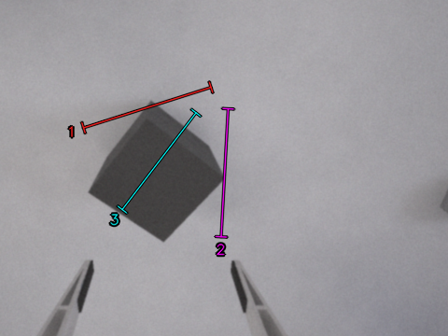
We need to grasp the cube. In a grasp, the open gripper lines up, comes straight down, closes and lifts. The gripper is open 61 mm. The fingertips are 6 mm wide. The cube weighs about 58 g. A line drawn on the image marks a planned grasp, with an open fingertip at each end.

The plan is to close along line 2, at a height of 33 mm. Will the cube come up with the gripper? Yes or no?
No
